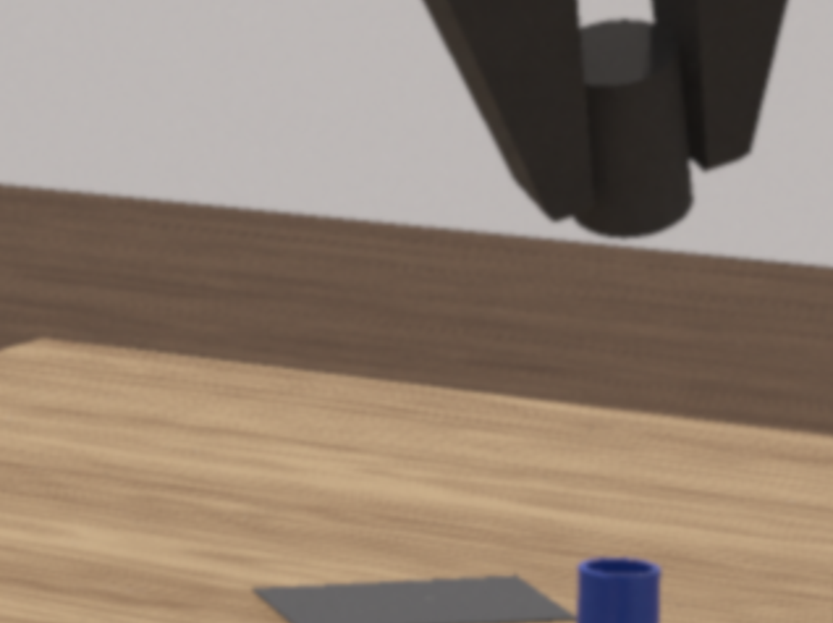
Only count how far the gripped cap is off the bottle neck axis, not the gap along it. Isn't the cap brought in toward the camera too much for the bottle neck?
Yes
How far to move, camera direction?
3.1 mm away from the camera.
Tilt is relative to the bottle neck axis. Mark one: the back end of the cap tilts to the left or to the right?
left
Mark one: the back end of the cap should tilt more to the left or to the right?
right
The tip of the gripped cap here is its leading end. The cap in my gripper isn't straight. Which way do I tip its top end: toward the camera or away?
Away from the camera.
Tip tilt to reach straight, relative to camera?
25° toward the camera.
